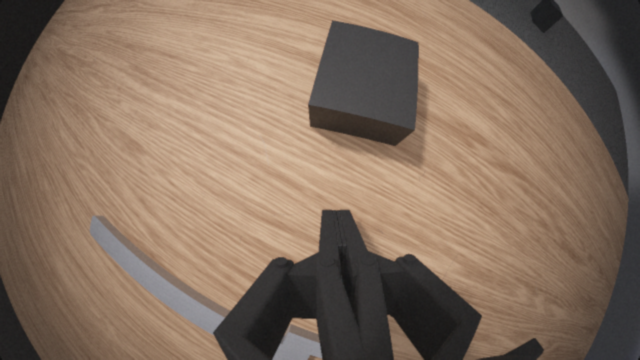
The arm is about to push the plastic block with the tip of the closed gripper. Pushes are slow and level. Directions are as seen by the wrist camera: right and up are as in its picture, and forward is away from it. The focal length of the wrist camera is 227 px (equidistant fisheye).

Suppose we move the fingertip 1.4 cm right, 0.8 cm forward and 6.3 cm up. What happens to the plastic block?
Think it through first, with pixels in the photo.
The push goes from [335, 228] to [357, 118].
In the photo, it goes mostly up.
The center of mass is at [365, 81]. Projected to the push's height, it's at [364, 85].
The push's line passes through the center of mass.
Pushing up, through the center of mass, slides it with almost no turn.
Answer: It slides along with almost no turn.

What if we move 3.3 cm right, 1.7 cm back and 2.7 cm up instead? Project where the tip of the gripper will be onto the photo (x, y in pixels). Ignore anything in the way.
[406, 177]

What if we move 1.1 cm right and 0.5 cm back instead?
[356, 230]
